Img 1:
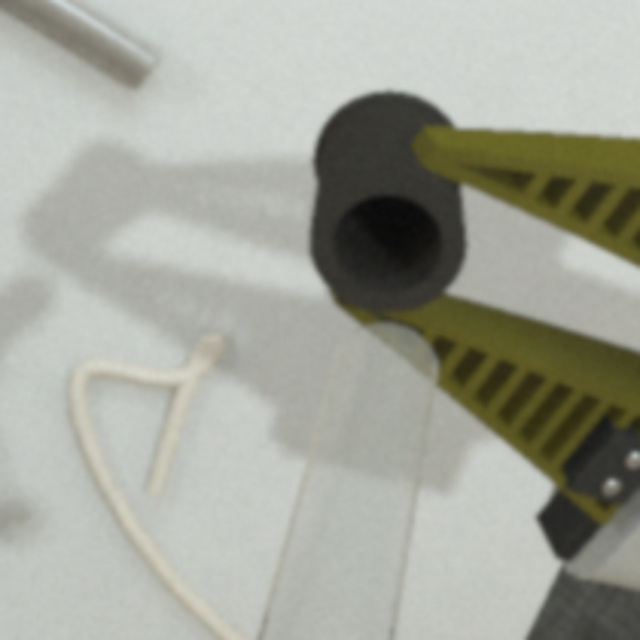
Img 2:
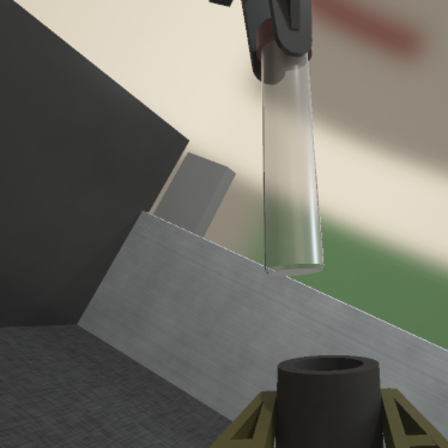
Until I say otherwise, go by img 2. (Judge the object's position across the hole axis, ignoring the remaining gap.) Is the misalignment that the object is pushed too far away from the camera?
No
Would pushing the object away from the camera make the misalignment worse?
No
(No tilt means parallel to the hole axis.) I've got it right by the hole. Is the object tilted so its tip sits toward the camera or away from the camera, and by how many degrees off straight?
Tip toward the camera, 5°
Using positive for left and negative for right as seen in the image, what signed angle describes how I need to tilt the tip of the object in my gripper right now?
4°
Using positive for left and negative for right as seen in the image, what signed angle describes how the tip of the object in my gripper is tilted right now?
-4°
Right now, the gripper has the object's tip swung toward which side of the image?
Right
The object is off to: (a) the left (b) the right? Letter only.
a
